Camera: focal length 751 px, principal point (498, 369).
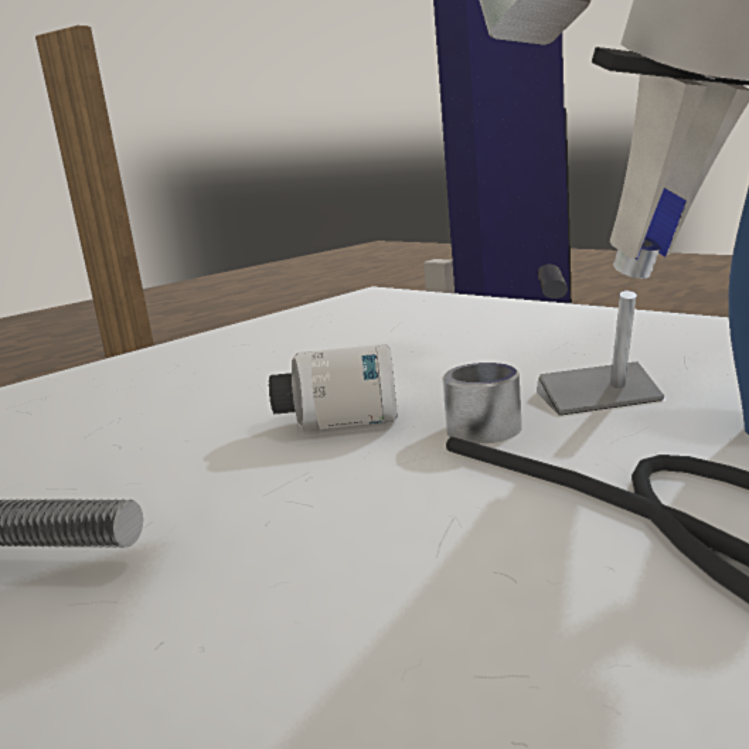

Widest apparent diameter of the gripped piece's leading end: 39 px
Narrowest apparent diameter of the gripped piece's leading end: 14 px

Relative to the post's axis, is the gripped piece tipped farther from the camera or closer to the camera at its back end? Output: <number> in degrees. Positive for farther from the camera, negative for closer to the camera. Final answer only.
2.5
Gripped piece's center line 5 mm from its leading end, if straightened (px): (632, 260)
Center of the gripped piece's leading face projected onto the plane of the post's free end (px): (628, 294)
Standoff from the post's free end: 13.4 mm
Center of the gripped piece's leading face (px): (631, 269)
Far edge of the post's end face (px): (628, 291)

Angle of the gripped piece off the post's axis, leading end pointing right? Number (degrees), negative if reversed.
-11.6
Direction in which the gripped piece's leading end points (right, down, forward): [-0.22, 0.82, 0.52]
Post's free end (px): (628, 294)
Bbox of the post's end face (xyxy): [619, 291, 636, 298]
